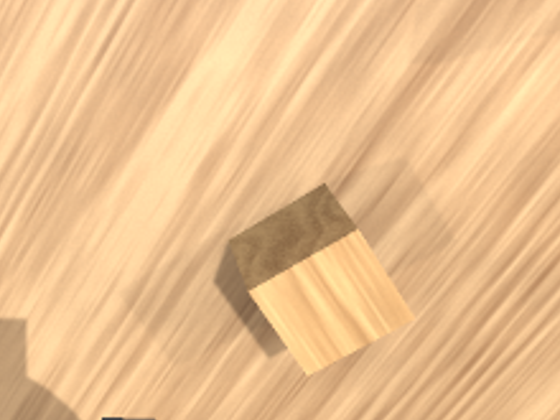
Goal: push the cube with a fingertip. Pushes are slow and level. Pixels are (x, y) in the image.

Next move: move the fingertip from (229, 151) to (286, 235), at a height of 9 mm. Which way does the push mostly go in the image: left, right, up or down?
down

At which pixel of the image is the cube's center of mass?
(316, 277)

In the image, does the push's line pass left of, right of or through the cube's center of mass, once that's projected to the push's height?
Through it

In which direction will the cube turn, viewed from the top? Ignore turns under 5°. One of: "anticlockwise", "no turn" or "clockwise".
no turn
